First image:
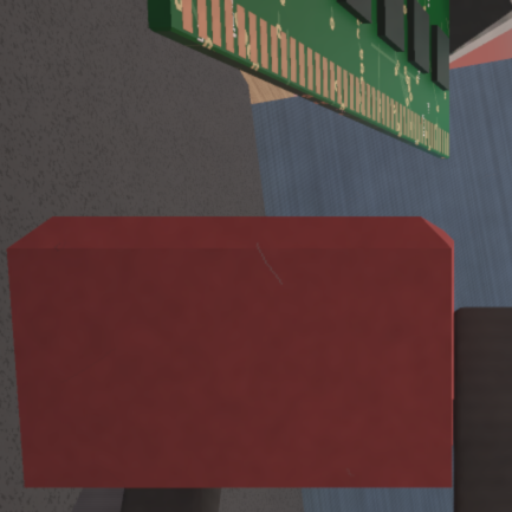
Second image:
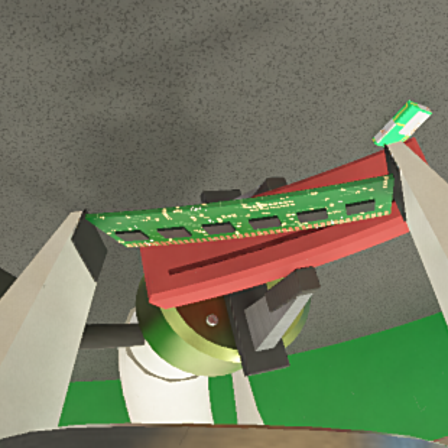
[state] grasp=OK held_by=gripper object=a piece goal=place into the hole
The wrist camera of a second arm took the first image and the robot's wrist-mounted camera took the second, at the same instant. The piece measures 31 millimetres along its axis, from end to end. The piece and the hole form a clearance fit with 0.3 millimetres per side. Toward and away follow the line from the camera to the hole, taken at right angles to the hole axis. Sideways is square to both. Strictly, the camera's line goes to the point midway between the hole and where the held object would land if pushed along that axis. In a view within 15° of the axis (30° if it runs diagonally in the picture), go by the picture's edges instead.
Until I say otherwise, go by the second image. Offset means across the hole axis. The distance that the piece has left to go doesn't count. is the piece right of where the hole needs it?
no
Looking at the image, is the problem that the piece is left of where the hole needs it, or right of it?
It's left of it.
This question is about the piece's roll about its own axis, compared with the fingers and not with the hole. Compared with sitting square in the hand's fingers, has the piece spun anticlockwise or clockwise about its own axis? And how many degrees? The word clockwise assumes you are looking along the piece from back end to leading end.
5 degrees clockwise
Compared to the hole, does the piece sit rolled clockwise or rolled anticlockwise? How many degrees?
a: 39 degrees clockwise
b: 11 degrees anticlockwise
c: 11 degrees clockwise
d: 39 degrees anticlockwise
c
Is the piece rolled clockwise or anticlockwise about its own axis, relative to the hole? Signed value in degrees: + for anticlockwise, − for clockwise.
-11
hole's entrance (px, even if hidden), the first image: (386, 226)
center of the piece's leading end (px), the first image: (366, 123)
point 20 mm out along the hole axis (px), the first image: (384, 64)
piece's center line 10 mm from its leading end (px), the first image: (365, 31)
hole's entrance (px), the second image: (290, 237)
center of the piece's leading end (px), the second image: (253, 234)
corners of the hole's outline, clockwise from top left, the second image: (171, 268), (406, 190), (409, 196), (173, 274)
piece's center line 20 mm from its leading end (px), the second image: (239, 215)
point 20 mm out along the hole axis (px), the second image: (281, 219)
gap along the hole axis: 11 mm
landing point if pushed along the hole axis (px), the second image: (260, 243)
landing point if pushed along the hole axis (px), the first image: (367, 225)
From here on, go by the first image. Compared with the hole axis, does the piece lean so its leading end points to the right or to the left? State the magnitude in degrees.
0 degrees
